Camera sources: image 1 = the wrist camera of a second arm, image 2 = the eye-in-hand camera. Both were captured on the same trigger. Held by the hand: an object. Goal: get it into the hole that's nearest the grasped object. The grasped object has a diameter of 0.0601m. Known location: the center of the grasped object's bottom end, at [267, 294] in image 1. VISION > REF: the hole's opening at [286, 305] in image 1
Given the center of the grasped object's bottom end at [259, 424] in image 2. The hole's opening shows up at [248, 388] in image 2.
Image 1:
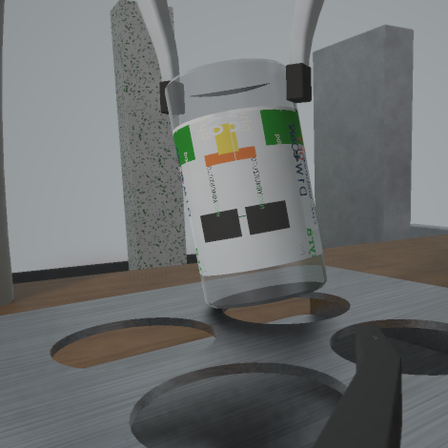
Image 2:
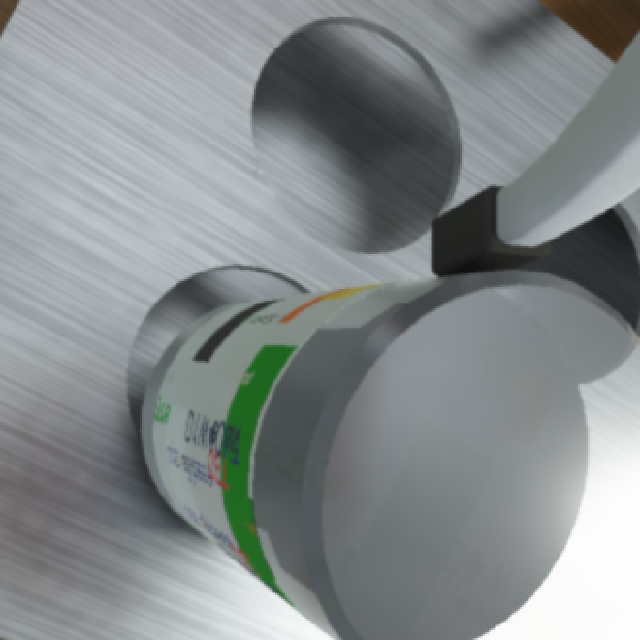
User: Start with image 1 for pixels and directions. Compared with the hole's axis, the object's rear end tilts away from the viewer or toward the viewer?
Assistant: away
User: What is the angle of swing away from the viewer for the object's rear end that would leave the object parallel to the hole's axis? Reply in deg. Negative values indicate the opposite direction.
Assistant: -5
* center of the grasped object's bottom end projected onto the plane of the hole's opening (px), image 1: [267, 304]
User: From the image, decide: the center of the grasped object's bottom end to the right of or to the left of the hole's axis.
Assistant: left
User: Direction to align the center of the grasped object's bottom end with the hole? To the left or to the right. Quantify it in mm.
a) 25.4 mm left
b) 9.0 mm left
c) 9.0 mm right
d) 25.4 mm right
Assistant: c
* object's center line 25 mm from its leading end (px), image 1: [258, 243]
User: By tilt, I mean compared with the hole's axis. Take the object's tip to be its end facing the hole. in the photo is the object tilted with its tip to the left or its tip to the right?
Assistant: right
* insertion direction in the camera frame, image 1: [0.02, 0.99, 0.16]
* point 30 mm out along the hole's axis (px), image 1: [284, 244]
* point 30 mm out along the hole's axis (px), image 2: [292, 371]
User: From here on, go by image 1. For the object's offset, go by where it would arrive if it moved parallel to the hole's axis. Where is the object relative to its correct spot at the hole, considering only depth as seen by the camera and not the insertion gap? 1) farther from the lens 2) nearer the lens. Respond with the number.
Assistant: 1
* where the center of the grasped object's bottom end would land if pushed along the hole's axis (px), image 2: [252, 425]
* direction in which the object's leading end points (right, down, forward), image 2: [-0.34, -0.18, 0.92]
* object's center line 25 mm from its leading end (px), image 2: [296, 435]
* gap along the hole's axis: 5.1 mm
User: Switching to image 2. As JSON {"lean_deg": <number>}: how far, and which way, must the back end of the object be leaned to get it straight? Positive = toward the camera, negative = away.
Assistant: {"lean_deg": -3}
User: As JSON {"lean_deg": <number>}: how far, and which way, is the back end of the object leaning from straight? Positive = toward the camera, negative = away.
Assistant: {"lean_deg": 3}
